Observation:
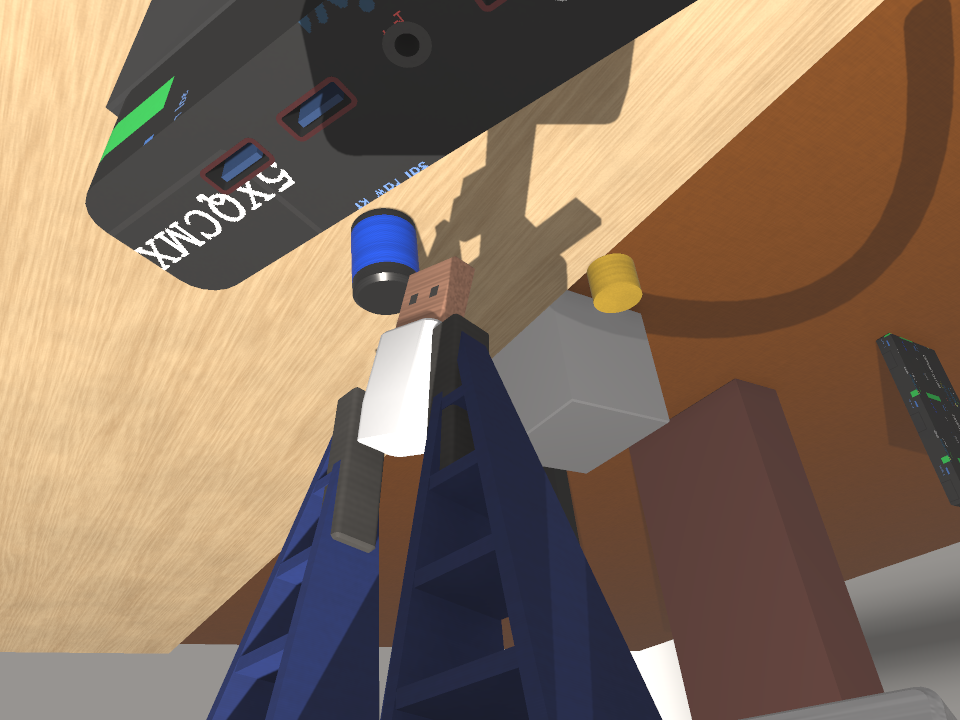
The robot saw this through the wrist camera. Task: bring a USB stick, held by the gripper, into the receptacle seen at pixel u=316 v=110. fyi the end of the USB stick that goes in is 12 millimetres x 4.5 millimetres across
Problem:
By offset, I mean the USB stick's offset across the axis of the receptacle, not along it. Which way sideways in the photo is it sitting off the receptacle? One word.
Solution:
right
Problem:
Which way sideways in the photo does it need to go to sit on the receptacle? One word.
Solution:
left
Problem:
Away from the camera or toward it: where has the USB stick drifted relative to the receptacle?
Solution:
Away from it
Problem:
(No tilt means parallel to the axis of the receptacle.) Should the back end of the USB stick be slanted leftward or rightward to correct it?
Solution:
It should be slanted rightward.
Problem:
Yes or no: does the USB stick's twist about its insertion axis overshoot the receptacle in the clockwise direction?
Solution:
No
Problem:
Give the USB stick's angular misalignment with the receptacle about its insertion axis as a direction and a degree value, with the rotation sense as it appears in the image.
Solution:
anticlockwise 11 deg
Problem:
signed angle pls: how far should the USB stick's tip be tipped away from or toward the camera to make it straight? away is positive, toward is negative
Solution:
+16°
